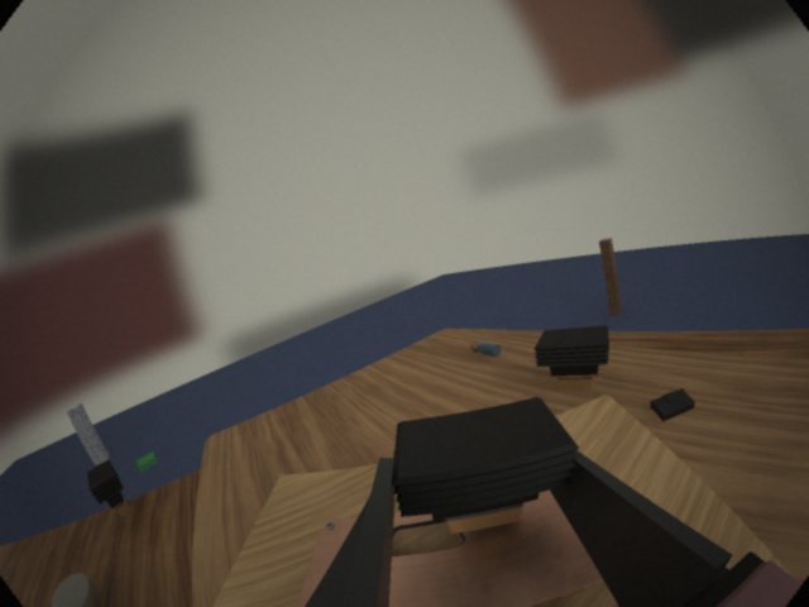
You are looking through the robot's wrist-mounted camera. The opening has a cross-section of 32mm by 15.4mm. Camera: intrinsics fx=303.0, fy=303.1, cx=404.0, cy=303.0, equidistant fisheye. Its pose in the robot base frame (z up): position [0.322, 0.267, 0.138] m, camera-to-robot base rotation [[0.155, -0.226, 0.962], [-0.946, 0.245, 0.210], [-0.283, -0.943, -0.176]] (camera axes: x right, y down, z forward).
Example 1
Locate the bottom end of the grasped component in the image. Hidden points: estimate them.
(483, 516)
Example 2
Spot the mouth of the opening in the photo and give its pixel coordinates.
(423, 536)
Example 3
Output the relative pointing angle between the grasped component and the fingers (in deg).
81
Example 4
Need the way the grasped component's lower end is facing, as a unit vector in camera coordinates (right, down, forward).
[0.17, 0.97, 0.18]
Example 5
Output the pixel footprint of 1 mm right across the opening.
2.4
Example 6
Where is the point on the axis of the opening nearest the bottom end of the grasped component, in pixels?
(420, 530)
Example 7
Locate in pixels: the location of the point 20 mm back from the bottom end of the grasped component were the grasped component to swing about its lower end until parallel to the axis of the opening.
(475, 486)
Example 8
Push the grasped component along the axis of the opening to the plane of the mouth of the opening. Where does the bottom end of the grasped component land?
(484, 523)
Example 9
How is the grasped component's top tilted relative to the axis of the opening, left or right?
right
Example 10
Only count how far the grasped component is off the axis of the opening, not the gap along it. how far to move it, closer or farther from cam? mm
farther, 4.2 mm
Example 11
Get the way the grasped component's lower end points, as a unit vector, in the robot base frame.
[-0.02, 0.12, -0.99]
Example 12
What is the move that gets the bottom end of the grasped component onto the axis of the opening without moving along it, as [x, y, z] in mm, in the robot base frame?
[-3.7, 25.7, 0.0]
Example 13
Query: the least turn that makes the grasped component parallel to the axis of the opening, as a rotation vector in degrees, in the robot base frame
[-7, -1, 0]
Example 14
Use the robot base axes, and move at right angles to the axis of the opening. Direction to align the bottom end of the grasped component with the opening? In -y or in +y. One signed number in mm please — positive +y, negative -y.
25.7
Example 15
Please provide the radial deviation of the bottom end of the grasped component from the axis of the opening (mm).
25.9
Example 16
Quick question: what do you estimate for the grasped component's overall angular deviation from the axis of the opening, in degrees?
7
